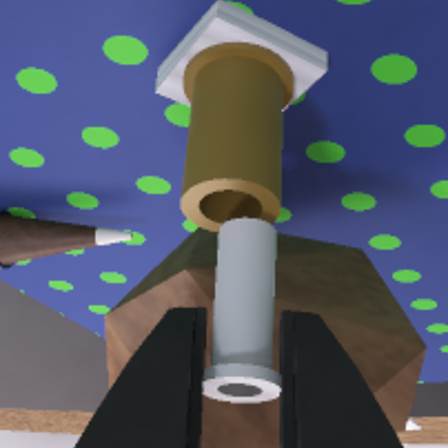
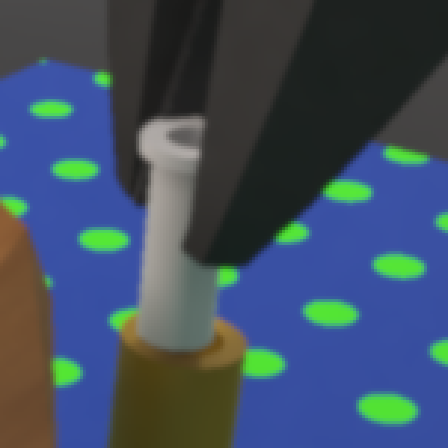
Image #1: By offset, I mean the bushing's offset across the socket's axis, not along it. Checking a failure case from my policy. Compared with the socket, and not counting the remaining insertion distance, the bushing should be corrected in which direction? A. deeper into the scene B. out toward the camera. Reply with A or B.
B

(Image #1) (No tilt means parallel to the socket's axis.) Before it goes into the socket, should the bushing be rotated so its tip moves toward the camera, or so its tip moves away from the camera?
It should be rotated so its tip moves away from the camera.

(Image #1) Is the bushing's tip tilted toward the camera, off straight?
Yes.

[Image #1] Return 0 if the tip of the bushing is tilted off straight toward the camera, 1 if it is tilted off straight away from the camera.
0

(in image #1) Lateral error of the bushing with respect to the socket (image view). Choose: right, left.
Right
